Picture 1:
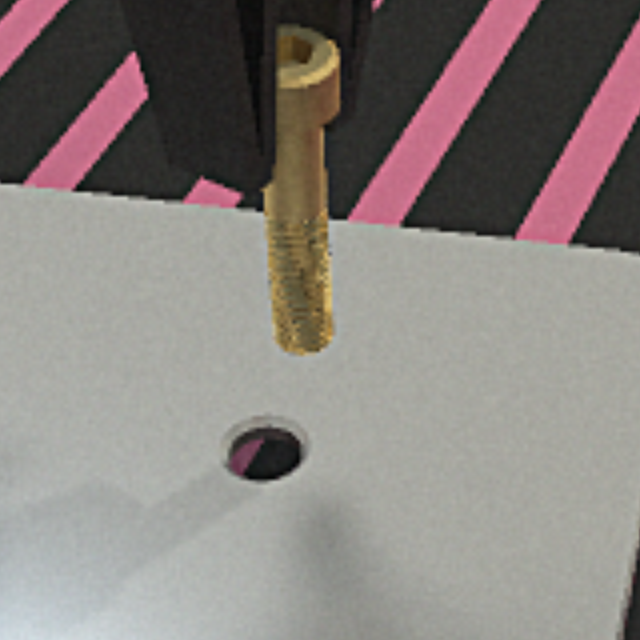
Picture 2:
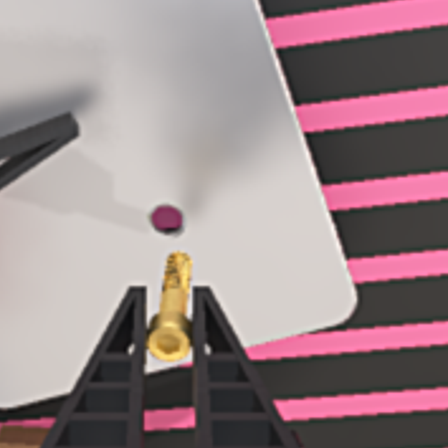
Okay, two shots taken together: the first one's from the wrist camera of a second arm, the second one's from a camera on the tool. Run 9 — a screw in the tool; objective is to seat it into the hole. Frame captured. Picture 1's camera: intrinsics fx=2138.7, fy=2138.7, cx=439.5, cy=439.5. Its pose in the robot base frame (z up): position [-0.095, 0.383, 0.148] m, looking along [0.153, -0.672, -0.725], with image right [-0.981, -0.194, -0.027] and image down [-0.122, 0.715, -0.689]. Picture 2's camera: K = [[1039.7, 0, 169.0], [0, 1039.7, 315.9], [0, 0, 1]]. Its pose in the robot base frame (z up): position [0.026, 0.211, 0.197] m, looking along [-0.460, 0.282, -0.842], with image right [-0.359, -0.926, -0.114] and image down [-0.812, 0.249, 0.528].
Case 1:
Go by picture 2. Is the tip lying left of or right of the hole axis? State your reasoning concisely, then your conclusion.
Tip at [179, 262], hole at [166, 222]
Gap along the axis ≈ 11.2 mm
Pushed straight in, it lands at [185, 234]
Its miss has a component of 21.4 px right
Scale that way ≈ 5.11 px/mm
Offset = 21.4 / 5.11 = 4.2 mm
Answer: Right

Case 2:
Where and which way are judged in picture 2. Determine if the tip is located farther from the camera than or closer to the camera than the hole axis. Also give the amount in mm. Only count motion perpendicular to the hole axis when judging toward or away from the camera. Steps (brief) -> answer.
Picture 2: tip at [179, 262], hole at [166, 222]
Picture 1: tip at [303, 336], hole at [264, 447]
Let g be the gap along the axis, d the offset away from picture 2's camera, and s the offset to the right in picture 2
s ≈ 4.2 mm
In picture 2 it looks 6.6 mm out along the axis: 0.46 g + 0.89 d - 0.02 s = 6.6
In picture 1 it looks 8.6 mm out along the axis: 0.69 g - 0.57 d + 0.44 s = 8.6
Solving: g = 11.2 mm, d = 1.7 mm
Answer: 1.7 mm farther

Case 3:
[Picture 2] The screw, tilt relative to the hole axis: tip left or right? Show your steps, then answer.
Tip at [179, 262]
20 mm back along its center line: [171, 319]
If it were straight, that would be at [166, 318]
The difference has a component of 5.0 px right
At about 5.85 px/mm, that's 5.0 / 5.85 = 0.9 mm
Its tail end leans asin(0.9 / 20) = 3° that way, so its tip points left
Answer: Left
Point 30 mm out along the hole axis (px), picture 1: [229, 173]
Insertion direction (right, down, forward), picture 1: [0.03, 0.69, 0.72]
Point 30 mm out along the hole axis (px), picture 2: [145, 301]
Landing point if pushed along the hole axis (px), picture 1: [313, 431]

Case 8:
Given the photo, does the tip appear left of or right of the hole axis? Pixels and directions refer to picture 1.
Right

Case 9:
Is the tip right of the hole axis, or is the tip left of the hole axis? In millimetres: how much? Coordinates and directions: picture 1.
4.3 mm right
